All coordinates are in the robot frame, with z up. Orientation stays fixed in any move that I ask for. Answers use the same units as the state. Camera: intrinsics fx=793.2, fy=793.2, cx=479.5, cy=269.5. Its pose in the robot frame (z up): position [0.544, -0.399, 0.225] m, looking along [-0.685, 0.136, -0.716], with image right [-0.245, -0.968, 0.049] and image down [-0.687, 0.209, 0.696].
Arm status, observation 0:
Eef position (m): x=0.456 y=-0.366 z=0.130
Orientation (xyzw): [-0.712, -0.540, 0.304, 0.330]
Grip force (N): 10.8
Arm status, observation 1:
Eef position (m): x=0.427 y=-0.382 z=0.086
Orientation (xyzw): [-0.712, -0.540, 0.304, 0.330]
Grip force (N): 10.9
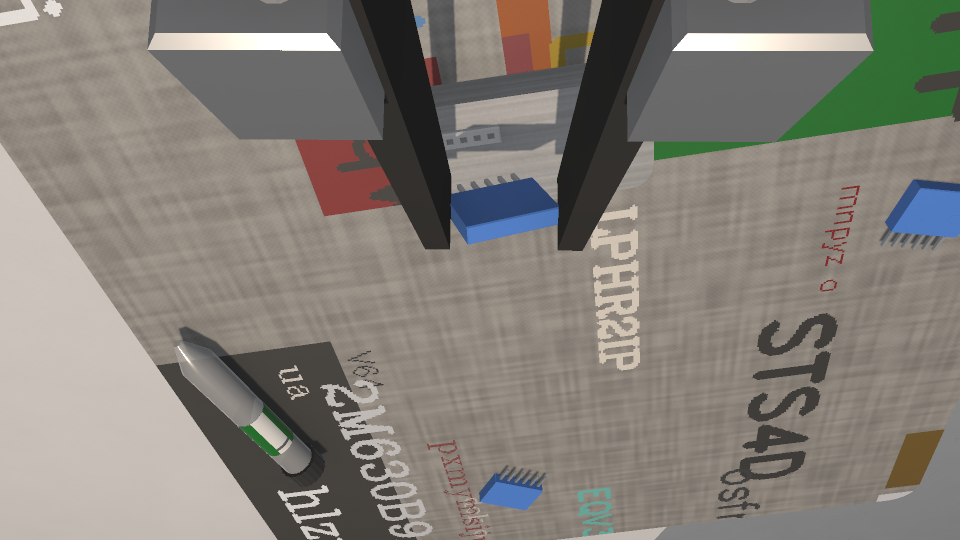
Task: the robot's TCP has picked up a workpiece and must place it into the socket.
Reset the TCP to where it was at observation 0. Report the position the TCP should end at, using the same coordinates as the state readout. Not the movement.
x=0.456 y=-0.366 z=0.130
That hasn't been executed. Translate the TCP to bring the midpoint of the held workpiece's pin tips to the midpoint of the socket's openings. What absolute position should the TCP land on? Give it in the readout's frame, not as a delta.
x=0.432 y=-0.378 z=0.074
